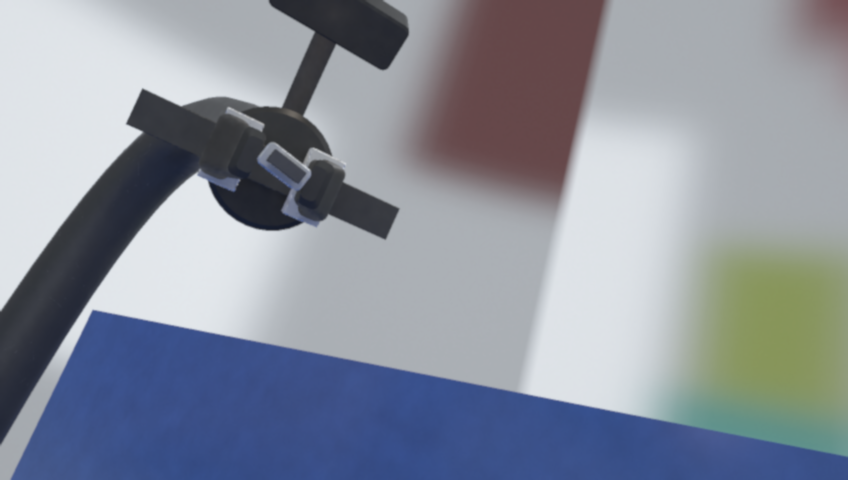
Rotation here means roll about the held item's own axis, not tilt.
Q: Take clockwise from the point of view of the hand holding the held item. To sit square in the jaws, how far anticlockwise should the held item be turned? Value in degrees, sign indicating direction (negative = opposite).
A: -13
